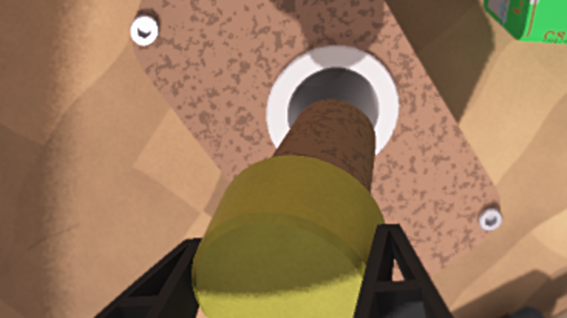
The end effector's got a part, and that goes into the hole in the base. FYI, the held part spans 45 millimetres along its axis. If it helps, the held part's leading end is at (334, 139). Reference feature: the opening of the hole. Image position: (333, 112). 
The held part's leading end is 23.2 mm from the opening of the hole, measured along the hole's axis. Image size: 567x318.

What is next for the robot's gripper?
Tilt the part's rear end 18 degrees to the right, pivoting on its tip. Move the part 0.001 m to the right and 0.005 m away from the viewer. Then guide it straight in.

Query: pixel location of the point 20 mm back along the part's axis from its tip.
(313, 198)

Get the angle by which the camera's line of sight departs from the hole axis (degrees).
23

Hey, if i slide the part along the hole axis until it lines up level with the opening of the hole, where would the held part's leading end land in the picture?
(322, 95)
